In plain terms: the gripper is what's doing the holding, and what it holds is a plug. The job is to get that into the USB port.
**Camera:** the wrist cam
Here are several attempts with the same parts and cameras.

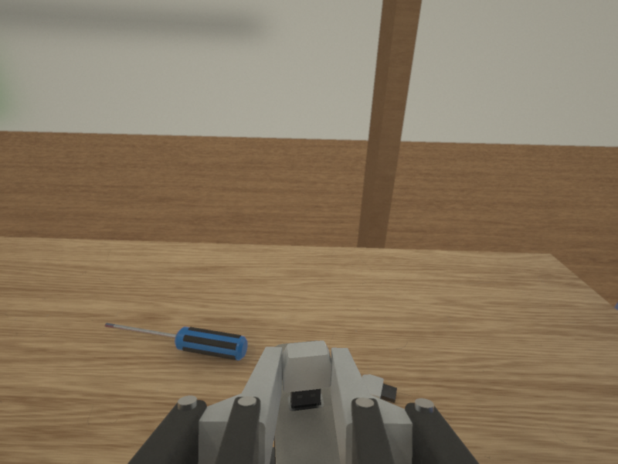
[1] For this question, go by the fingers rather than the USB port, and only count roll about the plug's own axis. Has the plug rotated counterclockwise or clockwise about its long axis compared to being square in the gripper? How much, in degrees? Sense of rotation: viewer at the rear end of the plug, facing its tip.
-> 8.3° counterclockwise
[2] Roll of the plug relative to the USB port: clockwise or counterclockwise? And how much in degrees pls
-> 0.0°
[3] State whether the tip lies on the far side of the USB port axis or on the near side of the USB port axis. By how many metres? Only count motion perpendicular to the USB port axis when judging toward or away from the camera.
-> 0.000 m
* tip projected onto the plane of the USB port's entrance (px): (305,401)
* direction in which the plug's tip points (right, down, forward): [-0.03, 0.88, 0.47]

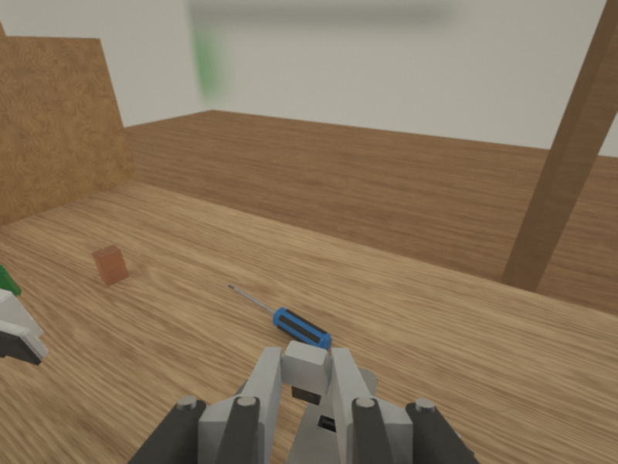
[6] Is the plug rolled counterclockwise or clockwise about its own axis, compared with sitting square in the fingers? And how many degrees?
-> 18.3° clockwise
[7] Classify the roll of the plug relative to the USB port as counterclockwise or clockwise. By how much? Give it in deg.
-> 0.7° counterclockwise
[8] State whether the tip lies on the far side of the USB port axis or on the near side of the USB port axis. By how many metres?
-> 0.004 m to the far side
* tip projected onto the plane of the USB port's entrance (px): (306,413)
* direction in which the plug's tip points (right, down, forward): [0.01, 0.83, 0.55]

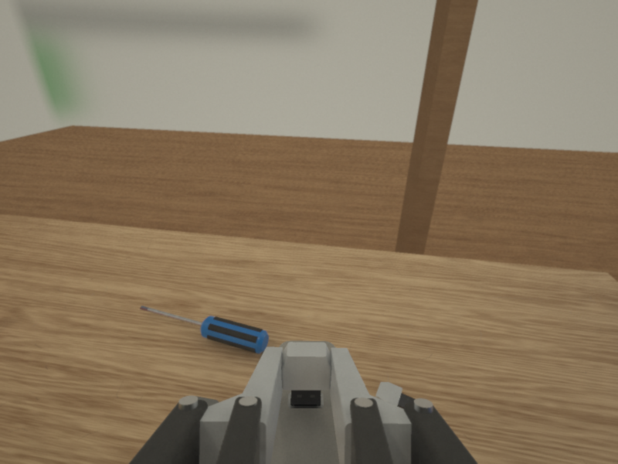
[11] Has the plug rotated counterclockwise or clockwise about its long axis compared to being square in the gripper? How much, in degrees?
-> 0.6° counterclockwise
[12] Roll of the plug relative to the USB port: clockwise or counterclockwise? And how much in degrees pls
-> 0.0°
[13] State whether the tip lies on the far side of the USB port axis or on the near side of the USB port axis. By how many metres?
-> 0.000 m
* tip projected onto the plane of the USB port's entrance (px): (305,400)
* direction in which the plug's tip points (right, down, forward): [-0.02, 0.88, 0.47]

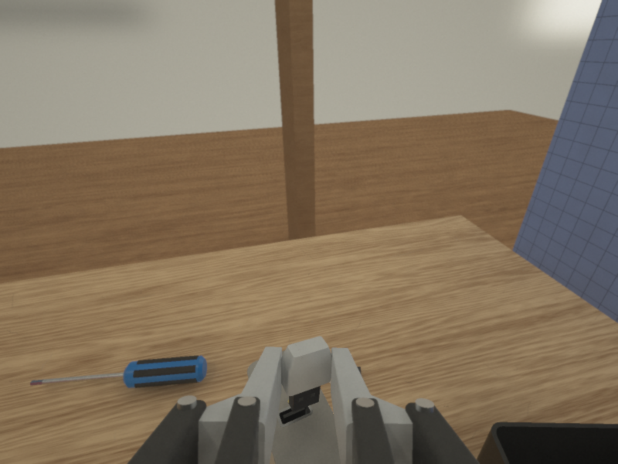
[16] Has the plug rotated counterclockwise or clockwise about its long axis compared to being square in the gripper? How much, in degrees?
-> 25.8° counterclockwise
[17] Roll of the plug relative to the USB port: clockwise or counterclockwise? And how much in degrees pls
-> 1.6° counterclockwise
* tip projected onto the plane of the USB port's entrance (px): (304,412)
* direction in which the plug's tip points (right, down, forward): [-0.06, 0.92, 0.39]

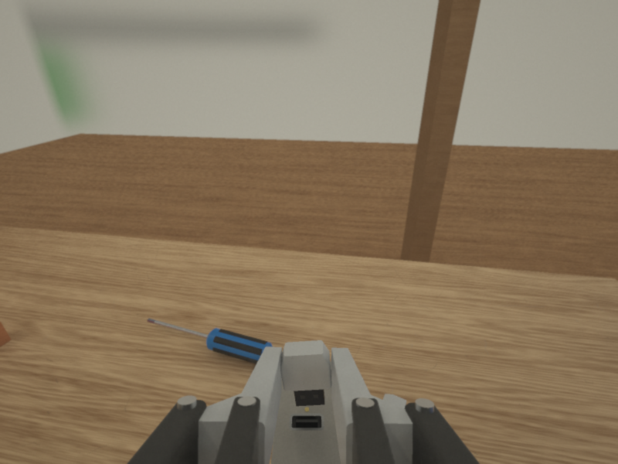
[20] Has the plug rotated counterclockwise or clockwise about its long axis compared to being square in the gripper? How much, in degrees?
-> 0.1° clockwise
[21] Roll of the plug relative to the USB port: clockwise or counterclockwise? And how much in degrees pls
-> 0.0°
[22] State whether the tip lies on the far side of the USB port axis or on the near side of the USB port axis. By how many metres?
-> 0.002 m to the far side
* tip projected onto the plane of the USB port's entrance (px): (310,417)
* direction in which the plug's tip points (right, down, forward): [0.09, 0.90, 0.44]

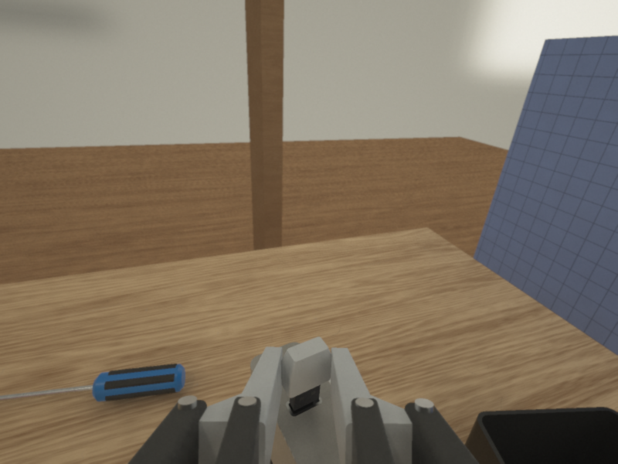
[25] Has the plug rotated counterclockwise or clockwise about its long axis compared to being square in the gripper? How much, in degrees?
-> 29.7° counterclockwise
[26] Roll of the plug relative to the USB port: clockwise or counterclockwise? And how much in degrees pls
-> 0.0°
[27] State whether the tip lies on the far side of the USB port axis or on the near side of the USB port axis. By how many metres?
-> 0.000 m
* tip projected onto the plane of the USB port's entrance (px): (304,403)
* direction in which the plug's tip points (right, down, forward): [-0.05, 0.89, 0.46]

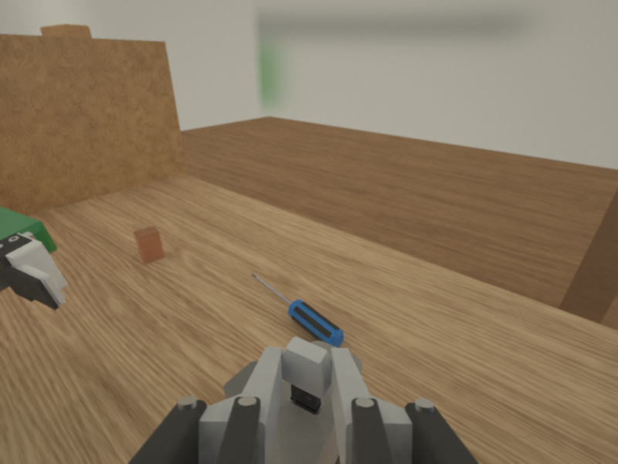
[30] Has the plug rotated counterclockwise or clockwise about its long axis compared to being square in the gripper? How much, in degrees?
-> 28.4° clockwise
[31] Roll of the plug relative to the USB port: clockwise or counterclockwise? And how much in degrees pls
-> 0.0°
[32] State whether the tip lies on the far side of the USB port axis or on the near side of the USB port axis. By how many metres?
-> 0.000 m
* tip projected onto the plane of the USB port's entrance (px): (305,400)
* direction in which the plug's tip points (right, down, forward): [-0.01, 0.88, 0.47]

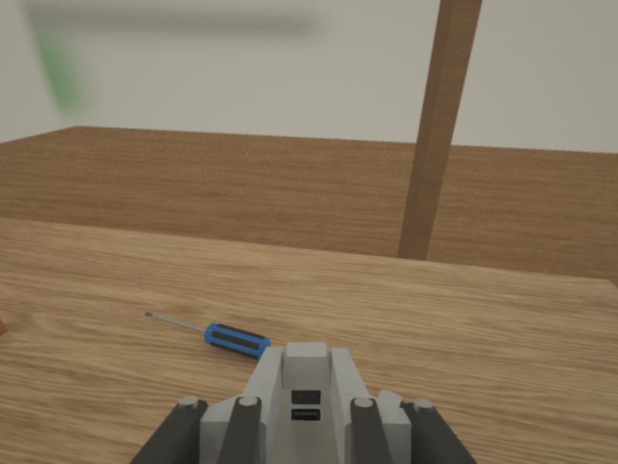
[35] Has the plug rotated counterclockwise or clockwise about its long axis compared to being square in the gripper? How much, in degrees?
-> 0.0°
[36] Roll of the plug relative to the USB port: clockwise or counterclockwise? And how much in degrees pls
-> 0.0°
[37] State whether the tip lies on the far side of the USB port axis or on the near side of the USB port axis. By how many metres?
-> 0.000 m
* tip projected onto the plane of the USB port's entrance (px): (305,414)
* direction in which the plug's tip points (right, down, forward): [-0.01, 0.88, 0.48]
